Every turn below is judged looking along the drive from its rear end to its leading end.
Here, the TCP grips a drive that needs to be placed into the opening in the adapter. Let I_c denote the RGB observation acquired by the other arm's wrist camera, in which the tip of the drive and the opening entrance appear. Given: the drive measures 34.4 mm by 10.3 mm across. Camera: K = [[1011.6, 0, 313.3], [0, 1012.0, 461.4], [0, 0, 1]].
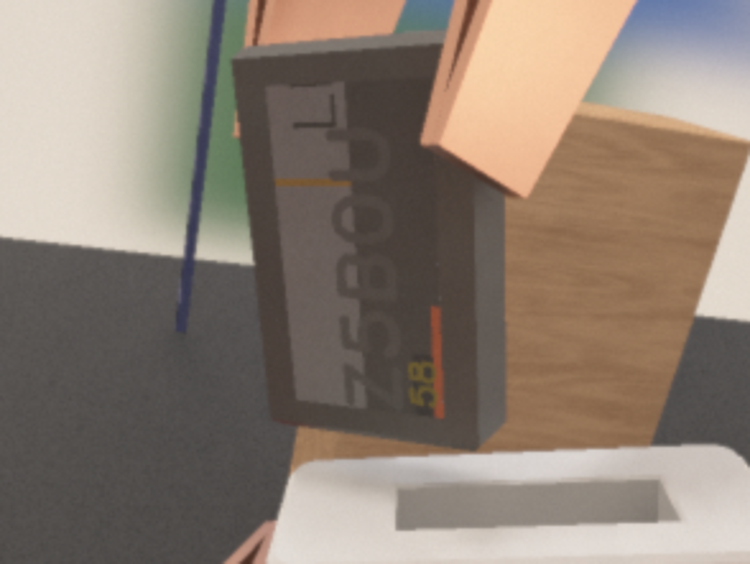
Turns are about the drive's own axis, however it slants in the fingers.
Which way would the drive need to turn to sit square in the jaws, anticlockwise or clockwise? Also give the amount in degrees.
Clockwise, 19.5°
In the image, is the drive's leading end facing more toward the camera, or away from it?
Away
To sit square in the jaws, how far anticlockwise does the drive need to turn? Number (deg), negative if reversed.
-19.5
